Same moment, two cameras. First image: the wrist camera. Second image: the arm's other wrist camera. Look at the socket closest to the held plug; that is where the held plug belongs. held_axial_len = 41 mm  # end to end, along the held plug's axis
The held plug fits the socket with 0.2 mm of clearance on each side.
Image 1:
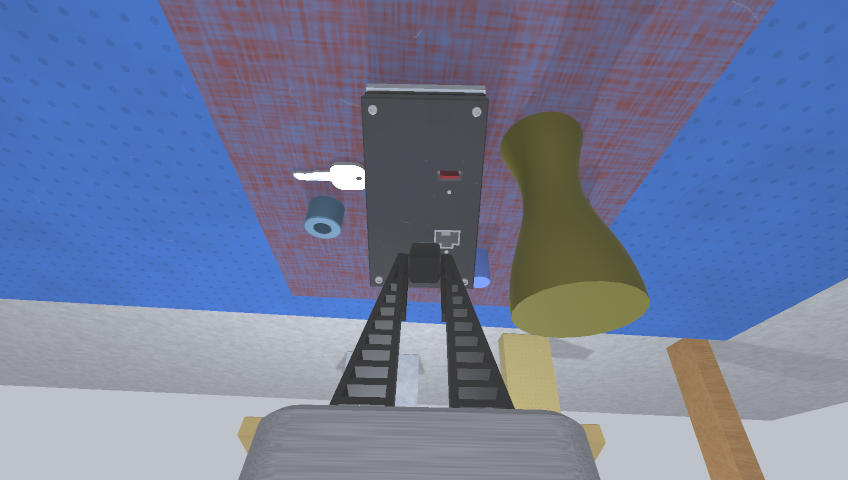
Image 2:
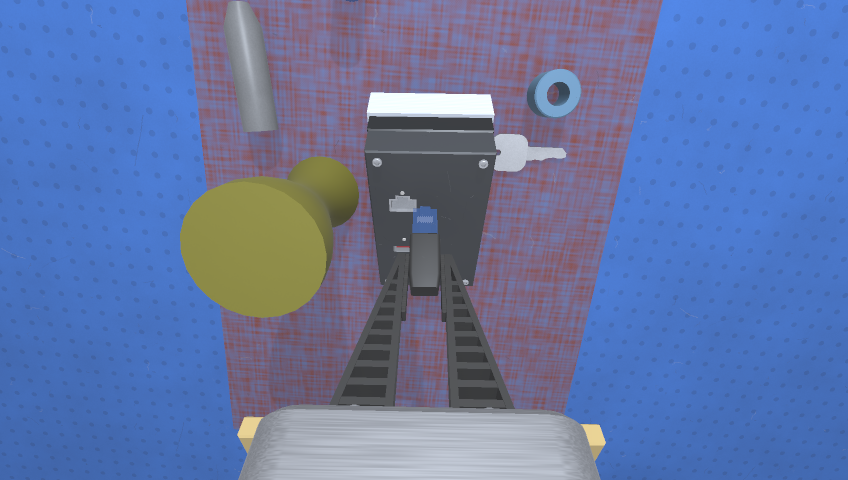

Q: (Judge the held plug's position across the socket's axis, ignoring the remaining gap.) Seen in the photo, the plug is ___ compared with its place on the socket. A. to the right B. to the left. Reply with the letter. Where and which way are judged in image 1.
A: B
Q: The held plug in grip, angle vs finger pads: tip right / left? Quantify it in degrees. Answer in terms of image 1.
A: 1° right
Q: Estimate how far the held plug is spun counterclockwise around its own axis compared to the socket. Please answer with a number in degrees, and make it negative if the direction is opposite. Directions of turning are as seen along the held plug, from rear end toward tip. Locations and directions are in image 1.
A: 0
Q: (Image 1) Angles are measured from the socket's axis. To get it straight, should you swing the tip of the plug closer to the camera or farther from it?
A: closer
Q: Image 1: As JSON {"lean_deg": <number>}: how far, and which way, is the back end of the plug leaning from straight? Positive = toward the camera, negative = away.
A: {"lean_deg": 14}
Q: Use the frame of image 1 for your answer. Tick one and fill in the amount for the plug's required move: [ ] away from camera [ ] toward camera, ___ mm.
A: Toward camera, 2 mm
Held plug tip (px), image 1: (425,248)
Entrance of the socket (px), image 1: (447,237)
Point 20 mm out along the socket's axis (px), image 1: (448,254)
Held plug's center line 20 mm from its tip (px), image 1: (425,257)
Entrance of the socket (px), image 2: (402,205)
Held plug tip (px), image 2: (425,212)
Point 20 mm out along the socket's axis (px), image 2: (400,234)
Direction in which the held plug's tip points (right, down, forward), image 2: [0.01, -0.88, 0.47]
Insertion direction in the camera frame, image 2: [0.01, -0.75, 0.66]
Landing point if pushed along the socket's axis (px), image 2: (425,201)
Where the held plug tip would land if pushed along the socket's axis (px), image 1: (426,242)
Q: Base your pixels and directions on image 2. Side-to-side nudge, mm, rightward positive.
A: -11 mm
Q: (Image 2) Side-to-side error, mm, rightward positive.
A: 11 mm
